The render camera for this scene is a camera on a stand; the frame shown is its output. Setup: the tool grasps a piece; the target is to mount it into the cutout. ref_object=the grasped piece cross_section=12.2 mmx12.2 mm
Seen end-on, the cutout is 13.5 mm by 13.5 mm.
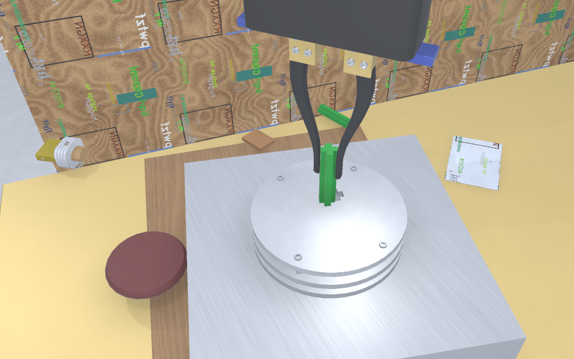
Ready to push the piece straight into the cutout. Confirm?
Not yet. Tilt the piece's rear end 3° away from the camera, pivoting on its tip. Roll it 6° counterclockwise, as seen from its rear end. Shift the piece 6 mm right and 10 mm away from the camera. Then push it straight in.

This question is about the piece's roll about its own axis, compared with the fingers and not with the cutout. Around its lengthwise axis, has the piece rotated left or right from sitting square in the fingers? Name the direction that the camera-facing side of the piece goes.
right
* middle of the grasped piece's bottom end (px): x=326, y=200
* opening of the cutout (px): x=334, y=194
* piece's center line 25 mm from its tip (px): x=327, y=177
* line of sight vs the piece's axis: 42°
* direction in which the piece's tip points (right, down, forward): [0.02, 0.70, 0.71]
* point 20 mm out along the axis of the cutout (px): x=335, y=176
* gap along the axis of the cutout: 3 mm
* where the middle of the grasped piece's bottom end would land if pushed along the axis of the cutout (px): x=326, y=203
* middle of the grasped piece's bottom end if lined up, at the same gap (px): x=335, y=192
